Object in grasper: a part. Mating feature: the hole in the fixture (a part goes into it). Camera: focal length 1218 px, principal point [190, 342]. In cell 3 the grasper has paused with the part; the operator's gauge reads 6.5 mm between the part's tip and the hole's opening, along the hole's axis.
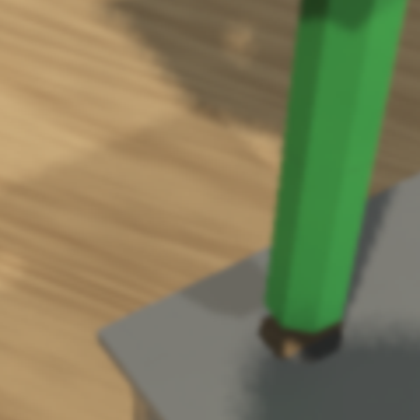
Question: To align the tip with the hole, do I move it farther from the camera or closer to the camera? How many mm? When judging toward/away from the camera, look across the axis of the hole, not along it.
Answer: 0.2 mm closer
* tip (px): [304, 299]
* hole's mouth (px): [301, 328]
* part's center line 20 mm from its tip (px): [320, 202]
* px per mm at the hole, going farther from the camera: 5.3
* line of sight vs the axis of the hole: 38 deg
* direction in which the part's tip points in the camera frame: [-0.03, 0.60, 0.80]
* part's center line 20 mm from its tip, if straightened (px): [320, 202]
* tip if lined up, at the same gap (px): [305, 300]
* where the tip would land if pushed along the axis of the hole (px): [300, 327]
